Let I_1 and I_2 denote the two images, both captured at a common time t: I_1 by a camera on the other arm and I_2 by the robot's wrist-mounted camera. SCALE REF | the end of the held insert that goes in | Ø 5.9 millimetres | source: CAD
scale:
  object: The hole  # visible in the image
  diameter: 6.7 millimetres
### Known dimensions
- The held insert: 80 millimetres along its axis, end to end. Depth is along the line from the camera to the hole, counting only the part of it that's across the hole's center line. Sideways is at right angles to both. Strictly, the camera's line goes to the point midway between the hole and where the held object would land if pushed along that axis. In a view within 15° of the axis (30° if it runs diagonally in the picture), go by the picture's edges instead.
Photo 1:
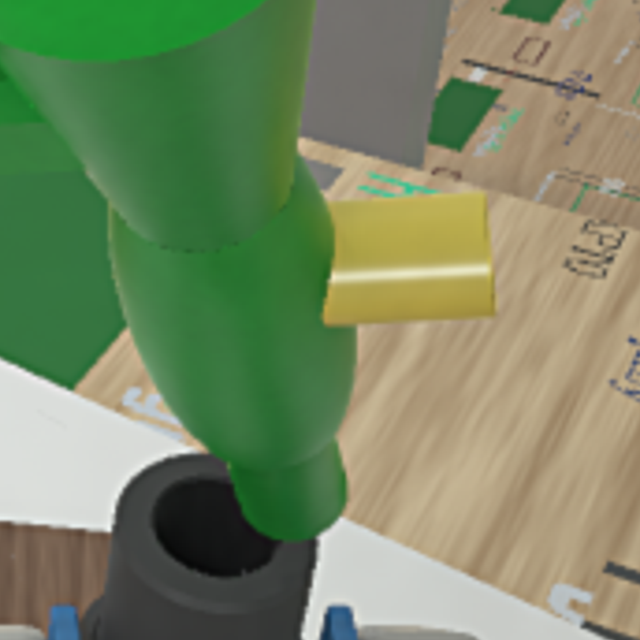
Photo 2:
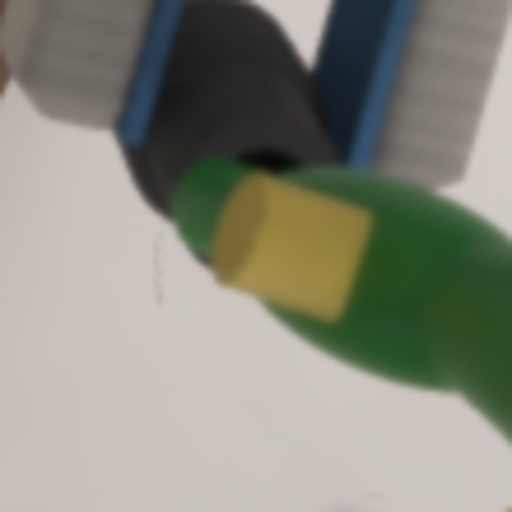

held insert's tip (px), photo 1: (293, 492)
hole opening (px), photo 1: (216, 525)
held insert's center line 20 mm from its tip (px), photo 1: (237, 299)
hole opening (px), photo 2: (261, 201)
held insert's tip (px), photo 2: (211, 204)
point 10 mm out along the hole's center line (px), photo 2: (291, 259)
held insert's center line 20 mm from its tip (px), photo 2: (380, 273)
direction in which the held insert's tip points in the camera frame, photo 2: [-0.56, 0.00, 0.83]
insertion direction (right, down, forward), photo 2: [-0.25, -0.13, 0.96]
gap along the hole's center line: 2.6 mm
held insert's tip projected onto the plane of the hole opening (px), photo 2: (204, 190)
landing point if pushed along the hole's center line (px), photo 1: (287, 525)
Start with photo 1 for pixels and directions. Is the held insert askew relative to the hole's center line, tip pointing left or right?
right
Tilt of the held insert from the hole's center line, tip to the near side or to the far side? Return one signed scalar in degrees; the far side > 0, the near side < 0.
17
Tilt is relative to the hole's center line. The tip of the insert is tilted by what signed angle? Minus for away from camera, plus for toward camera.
-17°
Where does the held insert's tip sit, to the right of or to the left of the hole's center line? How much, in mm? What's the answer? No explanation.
3.7 mm right
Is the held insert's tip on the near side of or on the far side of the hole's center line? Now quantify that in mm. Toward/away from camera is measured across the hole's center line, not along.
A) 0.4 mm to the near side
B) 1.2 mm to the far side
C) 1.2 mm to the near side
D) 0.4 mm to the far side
B
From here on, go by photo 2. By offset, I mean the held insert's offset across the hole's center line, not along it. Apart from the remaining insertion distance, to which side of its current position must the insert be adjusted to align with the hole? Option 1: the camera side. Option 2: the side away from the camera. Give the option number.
2
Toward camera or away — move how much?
2.5 mm away from the camera.
